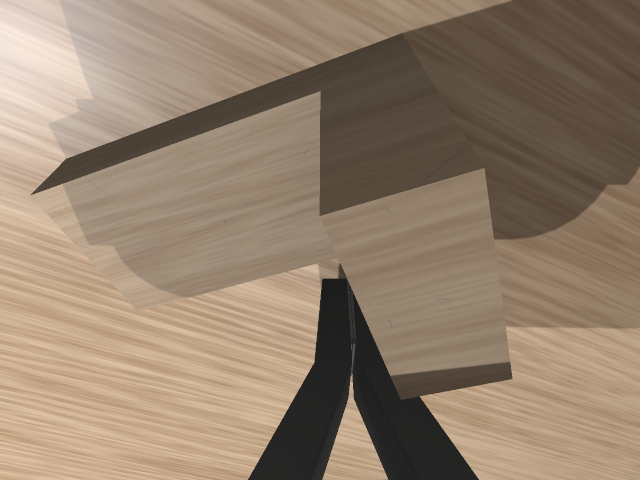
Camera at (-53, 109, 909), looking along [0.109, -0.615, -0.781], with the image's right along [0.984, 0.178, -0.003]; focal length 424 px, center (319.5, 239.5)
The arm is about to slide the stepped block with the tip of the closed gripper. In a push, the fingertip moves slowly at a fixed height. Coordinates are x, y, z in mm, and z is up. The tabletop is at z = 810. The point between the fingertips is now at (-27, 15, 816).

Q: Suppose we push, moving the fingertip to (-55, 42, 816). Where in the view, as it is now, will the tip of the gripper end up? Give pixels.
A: (265, 214)

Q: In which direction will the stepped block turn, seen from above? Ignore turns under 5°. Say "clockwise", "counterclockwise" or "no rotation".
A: clockwise

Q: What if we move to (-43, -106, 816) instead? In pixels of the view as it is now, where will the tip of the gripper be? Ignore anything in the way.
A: (260, 464)

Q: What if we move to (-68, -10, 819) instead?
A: (213, 340)
